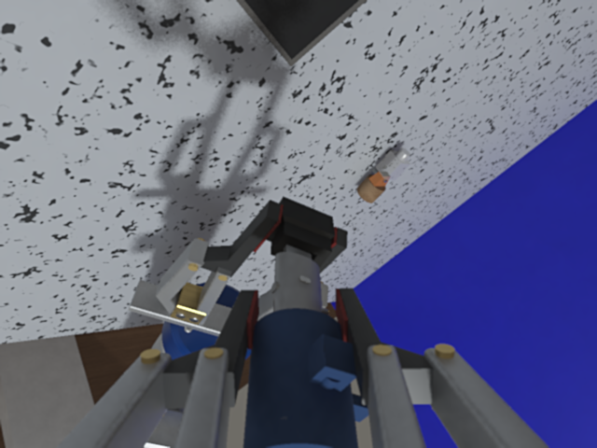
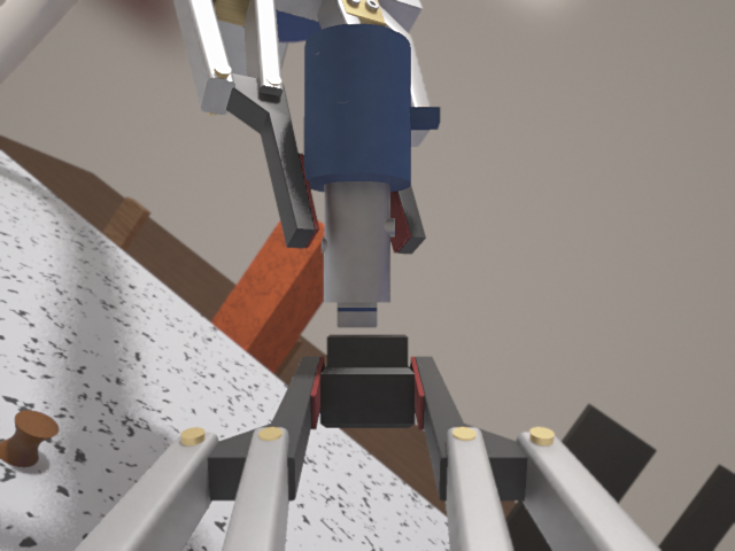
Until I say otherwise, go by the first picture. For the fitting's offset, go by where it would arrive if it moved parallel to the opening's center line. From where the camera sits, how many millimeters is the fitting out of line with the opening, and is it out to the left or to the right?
1.5 mm, to the left

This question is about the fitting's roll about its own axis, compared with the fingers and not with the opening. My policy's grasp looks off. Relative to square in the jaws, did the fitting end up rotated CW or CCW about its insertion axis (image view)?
CW

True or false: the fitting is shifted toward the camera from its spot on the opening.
True

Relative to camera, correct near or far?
Far
